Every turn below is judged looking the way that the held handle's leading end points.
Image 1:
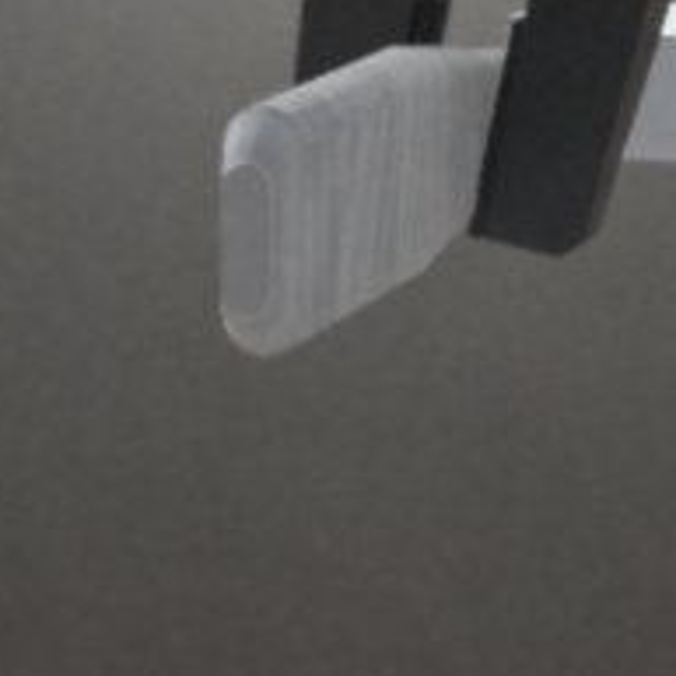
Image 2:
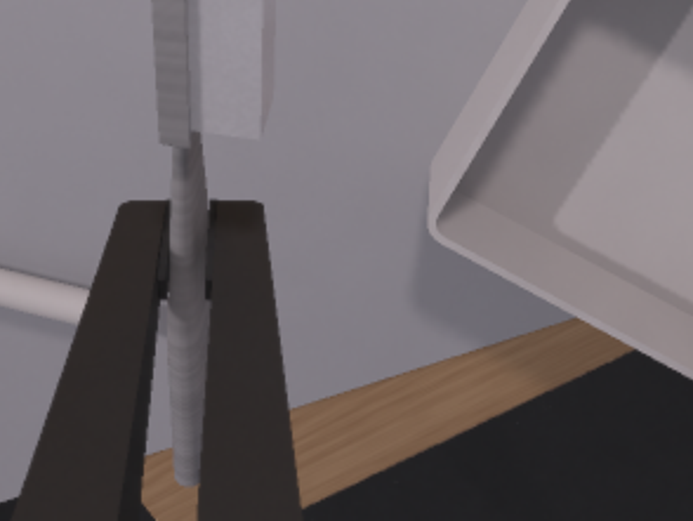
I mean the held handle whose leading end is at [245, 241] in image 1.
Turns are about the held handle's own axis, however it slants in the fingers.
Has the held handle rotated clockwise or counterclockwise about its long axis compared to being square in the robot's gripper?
clockwise

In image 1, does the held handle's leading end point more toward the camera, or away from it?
toward

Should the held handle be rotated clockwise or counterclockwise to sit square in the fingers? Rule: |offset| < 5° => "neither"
counterclockwise
